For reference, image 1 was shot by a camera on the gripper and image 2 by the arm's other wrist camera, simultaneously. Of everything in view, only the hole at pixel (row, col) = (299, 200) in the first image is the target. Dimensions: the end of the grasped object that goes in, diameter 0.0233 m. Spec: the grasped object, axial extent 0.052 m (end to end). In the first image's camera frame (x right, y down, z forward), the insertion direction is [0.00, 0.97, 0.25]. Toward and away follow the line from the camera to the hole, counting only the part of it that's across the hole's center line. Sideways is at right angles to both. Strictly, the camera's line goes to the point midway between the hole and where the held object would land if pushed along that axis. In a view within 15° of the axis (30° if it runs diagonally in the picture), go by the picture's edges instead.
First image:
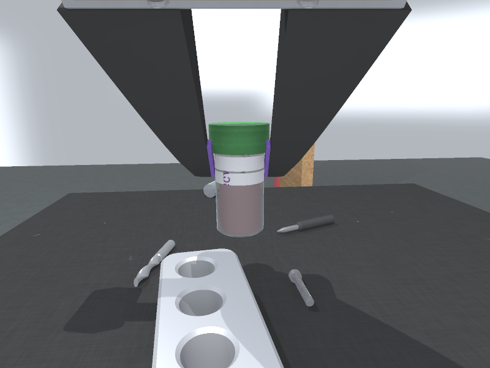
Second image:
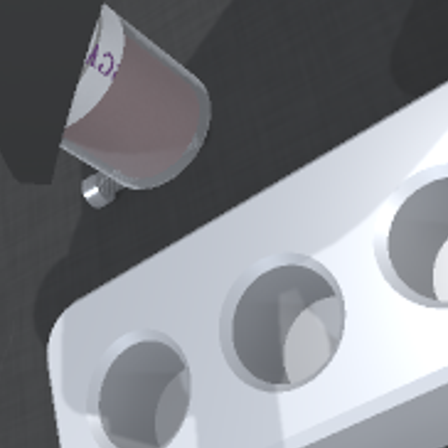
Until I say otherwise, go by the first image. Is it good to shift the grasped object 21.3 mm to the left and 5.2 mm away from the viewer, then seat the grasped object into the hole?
Yes. It's already straight, so go ahead.
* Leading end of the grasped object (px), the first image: [240, 228]
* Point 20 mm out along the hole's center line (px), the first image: [199, 266]
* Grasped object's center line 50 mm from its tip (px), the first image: [239, 127]
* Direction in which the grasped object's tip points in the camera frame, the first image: [0.01, 0.97, 0.25]
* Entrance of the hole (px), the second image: [279, 320]
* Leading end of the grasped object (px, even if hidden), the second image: [158, 130]
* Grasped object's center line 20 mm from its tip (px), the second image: [87, 81]
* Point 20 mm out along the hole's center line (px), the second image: [222, 288]
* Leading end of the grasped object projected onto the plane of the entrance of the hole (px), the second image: [280, 216]
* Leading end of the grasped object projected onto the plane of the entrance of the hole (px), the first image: [240, 302]
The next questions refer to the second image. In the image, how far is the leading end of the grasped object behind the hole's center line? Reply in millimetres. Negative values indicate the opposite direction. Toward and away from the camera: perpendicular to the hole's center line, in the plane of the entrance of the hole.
+12.7
